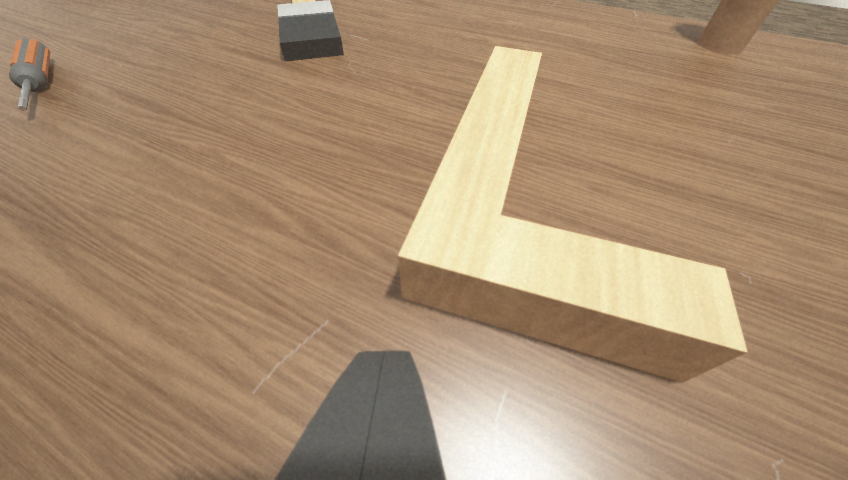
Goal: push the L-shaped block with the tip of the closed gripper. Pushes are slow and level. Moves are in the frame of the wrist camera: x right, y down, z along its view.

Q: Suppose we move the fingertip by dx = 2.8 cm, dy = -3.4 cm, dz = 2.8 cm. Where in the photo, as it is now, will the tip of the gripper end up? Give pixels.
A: [467, 239]

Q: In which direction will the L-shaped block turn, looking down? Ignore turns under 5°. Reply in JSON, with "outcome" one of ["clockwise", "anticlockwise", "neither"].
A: {"outcome": "neither"}
